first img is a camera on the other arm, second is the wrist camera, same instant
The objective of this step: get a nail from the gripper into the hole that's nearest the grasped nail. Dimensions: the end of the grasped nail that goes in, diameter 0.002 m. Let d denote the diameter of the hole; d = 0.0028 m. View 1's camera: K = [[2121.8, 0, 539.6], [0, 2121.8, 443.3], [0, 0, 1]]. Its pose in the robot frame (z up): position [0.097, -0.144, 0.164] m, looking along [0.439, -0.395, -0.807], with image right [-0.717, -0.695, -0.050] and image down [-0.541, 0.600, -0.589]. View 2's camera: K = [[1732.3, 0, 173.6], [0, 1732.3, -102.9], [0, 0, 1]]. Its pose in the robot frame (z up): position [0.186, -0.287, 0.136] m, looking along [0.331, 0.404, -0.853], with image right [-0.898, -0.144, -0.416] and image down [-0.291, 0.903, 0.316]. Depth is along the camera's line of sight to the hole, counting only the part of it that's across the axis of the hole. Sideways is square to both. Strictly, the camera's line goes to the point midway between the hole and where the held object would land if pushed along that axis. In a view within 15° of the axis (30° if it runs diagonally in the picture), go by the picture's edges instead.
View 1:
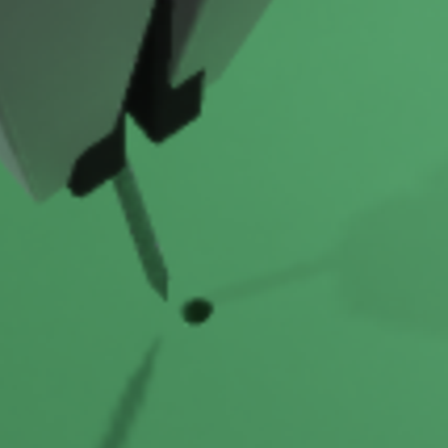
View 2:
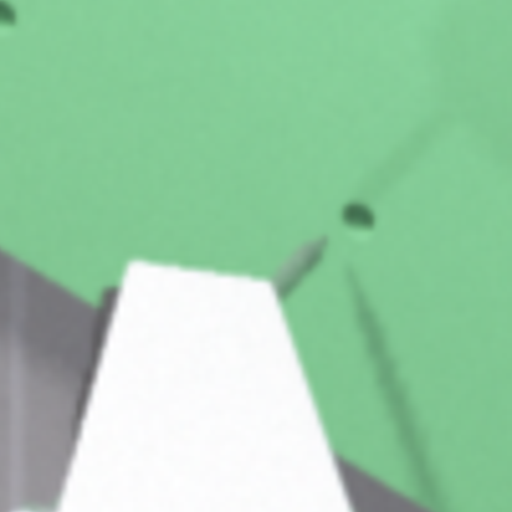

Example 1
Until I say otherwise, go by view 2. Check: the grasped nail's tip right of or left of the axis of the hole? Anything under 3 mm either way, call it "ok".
ok
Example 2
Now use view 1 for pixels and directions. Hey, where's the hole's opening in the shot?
(195,311)
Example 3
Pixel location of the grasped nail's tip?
(165,300)
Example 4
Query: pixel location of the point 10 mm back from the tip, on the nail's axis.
(138,221)
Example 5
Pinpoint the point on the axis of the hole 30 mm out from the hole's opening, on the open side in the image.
(128,74)
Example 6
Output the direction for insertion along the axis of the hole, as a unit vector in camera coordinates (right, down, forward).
[0.05, 0.59, 0.81]
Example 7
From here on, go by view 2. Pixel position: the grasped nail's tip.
(327,236)
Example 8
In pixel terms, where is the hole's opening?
(358,220)
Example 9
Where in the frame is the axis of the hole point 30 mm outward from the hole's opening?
(215,428)
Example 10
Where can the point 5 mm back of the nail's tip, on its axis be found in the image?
(300,264)
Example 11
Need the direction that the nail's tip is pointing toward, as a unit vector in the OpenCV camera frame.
[0.49, -0.28, 0.82]
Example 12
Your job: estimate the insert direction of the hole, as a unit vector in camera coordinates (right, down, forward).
[0.42, -0.32, 0.85]
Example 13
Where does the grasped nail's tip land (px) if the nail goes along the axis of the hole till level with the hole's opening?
(333,228)
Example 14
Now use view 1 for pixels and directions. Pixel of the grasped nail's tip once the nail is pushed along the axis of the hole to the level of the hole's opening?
(169,310)
